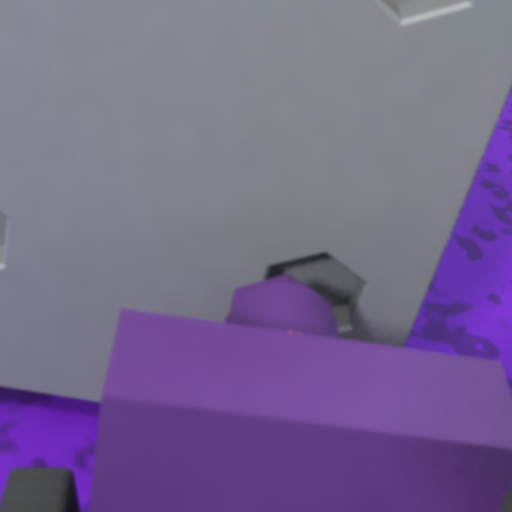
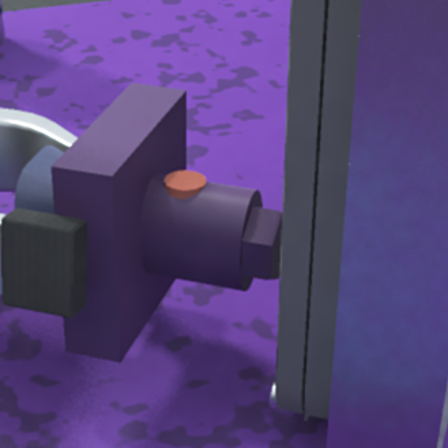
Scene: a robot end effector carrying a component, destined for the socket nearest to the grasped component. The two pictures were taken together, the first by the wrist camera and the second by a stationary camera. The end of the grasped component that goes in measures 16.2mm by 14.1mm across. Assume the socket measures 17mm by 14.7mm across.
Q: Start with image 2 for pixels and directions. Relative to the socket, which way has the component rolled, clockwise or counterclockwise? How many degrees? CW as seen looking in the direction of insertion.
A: 3 degrees counterclockwise
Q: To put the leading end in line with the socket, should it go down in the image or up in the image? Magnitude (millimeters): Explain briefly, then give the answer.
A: Leading end at (280, 246), socket at (300, 266)
Gap along the axis ≈ 5.6 mm
Pushed straight in, it lands at (307, 251)
Its miss has a component of 16.9 px up in the image
Scale that way ≈ 5.03 px/mm
Offset = 16.9 / 5.03 = 3.4 mm
So: 3.4 mm down
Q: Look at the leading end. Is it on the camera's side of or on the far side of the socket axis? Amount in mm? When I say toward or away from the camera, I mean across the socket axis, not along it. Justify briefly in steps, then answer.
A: Image 2: leading end at (280, 246), socket at (300, 266)
Image 1: leading end at (277, 314), socket at (311, 298)
Let g be the gap along the axis, d the offset away from image 2's camera, and s the offset downward in image 2
s ≈ -3.4 mm
In image 2 it looks 4.7 mm out along the axis: 0.98 g - 0.19 d = 4.7
In image 1 it looks -5.0 mm across the axis (right is positive): -0.95 d + 0.31 s = -5.0
Solving: g = 5.6 mm, d = 4.2 mm
So: 4.2 mm to the far side
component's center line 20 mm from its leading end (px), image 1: (278, 420)
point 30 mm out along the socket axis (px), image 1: (319, 456)
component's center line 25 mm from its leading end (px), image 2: (164, 226)
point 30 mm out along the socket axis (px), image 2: (158, 241)
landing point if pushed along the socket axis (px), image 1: (277, 290)
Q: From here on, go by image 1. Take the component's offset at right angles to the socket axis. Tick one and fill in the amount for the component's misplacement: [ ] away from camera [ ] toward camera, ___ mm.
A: Toward camera, 1.8 mm
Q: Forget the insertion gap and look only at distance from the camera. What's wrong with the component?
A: Too close to the camera.
